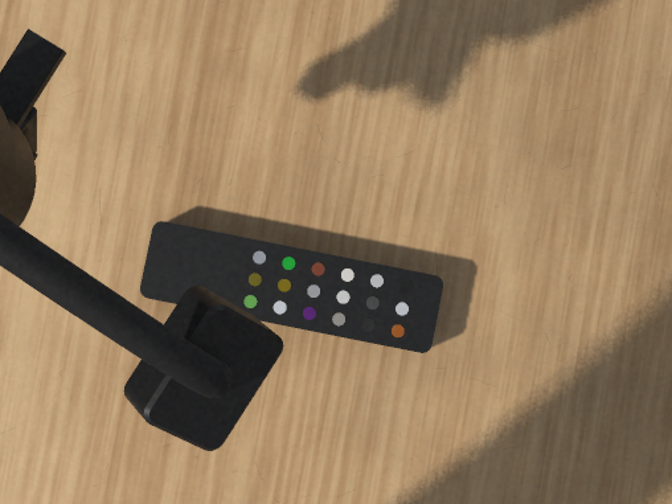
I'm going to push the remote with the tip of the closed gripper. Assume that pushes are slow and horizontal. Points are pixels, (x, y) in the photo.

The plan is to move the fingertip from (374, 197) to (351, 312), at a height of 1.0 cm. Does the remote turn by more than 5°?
Yes
